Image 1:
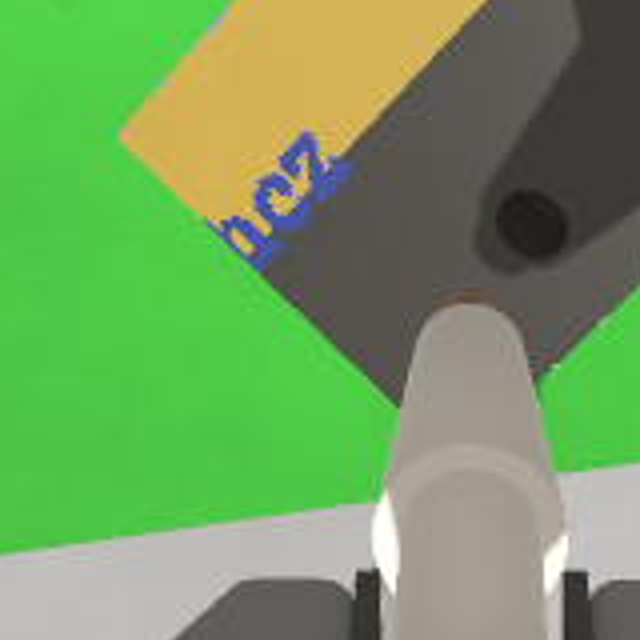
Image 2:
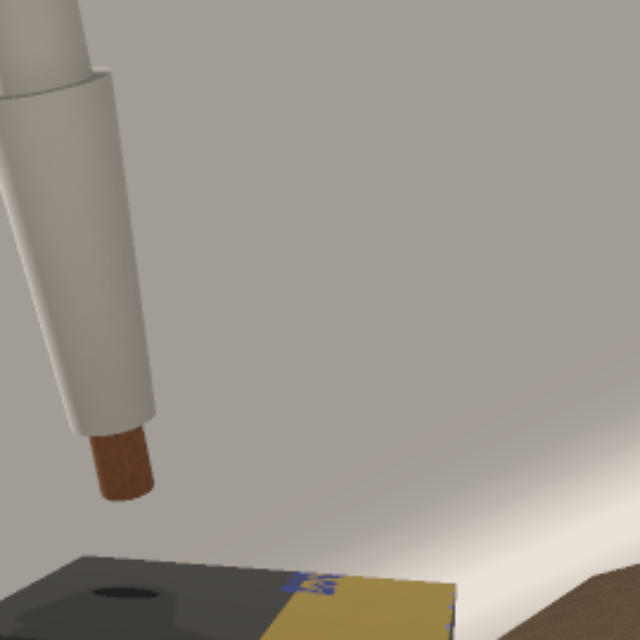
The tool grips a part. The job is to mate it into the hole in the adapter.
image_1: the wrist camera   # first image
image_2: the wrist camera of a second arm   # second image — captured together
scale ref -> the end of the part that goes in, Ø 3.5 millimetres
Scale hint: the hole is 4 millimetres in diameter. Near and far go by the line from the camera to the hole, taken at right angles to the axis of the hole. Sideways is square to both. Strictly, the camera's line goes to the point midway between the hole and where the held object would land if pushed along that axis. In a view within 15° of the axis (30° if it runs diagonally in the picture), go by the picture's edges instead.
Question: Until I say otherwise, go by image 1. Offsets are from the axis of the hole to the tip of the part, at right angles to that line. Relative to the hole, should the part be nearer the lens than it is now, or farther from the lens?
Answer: Nearer
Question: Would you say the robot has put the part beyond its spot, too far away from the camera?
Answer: Yes
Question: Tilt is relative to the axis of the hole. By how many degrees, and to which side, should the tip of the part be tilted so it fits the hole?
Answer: 12.1° to the right
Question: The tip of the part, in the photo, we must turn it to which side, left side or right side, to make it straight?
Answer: right
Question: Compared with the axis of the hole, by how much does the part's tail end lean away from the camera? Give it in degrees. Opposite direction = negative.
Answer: -17.8
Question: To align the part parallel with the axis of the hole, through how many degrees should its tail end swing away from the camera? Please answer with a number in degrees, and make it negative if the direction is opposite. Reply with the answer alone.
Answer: 17.8
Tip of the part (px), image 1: (469, 321)
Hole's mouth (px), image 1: (531, 224)
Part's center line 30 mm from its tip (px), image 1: (470, 569)
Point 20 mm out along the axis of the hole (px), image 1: (395, 399)
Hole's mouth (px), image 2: (126, 593)
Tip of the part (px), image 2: (128, 490)
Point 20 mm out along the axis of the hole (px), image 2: (142, 272)
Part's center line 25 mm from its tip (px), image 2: (48, 111)
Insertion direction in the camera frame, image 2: [-0.05, 1.00, -0.03]
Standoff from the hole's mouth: 6 mm
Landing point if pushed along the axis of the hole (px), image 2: (123, 584)
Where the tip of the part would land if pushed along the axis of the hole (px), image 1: (507, 271)
